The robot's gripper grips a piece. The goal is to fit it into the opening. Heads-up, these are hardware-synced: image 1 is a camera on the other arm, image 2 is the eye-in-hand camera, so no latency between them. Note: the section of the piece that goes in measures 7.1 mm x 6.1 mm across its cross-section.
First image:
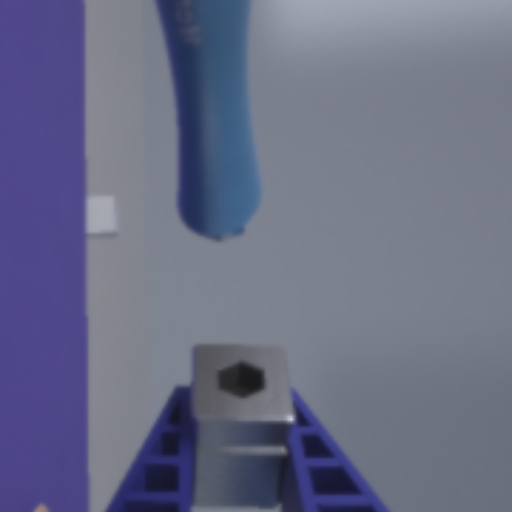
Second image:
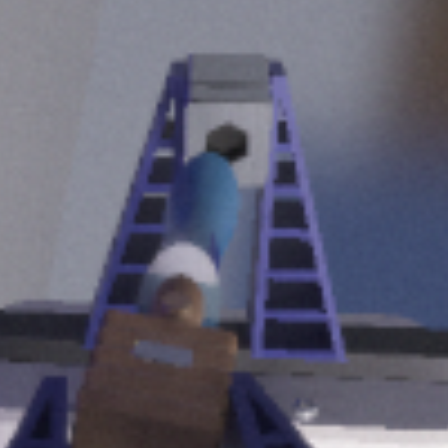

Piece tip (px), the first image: (222, 228)
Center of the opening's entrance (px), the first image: (241, 378)
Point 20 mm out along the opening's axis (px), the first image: (250, 273)
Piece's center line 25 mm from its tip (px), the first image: (207, 32)
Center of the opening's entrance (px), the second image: (226, 144)
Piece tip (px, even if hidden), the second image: (204, 196)
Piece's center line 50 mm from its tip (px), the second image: (157, 394)
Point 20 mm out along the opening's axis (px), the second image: (229, 199)
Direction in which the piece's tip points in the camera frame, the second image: [0.23, -0.55, 0.81]
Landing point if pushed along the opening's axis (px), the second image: (204, 128)
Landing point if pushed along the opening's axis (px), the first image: (214, 364)
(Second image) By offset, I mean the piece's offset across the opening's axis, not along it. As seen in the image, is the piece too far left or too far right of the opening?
Too far left
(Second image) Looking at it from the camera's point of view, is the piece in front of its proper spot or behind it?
front
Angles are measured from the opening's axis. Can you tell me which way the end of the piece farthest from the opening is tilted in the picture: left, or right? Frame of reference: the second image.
Left
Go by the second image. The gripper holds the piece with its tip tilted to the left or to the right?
The tip is tilted to the right.
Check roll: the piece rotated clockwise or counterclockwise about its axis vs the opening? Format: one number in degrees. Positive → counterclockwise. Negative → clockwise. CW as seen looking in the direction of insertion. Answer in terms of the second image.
-6.0
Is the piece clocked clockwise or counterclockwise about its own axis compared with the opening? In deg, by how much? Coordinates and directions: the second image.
Clockwise, 6.0°
